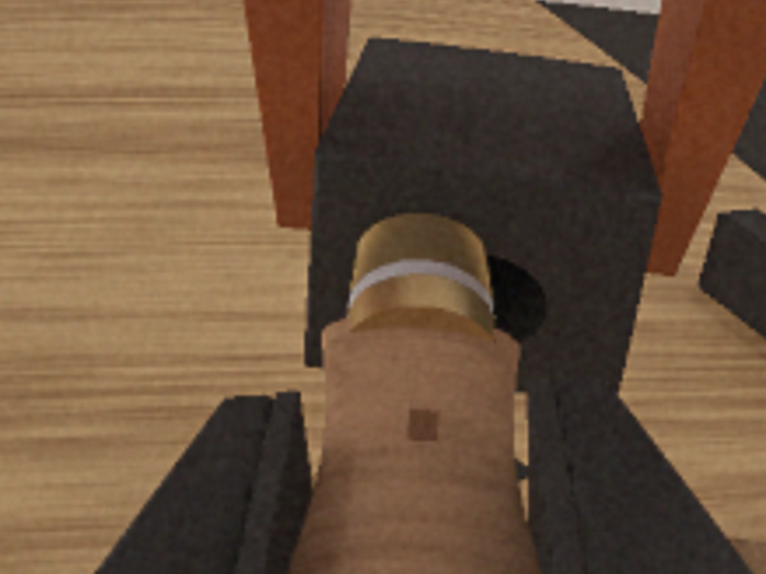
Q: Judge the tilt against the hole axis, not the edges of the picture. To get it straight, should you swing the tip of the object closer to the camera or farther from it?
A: closer

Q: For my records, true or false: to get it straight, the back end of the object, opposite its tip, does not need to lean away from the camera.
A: False

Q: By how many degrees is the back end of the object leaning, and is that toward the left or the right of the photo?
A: 4°, toward the right.

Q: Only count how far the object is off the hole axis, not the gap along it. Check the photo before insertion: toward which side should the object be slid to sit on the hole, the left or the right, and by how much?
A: The right, 7.2 mm

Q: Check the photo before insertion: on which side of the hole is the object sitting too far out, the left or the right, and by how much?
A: The left, 7.2 mm

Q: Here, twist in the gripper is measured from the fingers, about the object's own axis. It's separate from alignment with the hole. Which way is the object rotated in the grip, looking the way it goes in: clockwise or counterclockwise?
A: clockwise

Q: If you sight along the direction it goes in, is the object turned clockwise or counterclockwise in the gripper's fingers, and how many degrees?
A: Clockwise, 8 degrees

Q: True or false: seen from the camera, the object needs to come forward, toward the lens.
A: False

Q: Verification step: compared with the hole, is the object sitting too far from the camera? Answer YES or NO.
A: NO

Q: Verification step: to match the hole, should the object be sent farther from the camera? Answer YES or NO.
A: YES
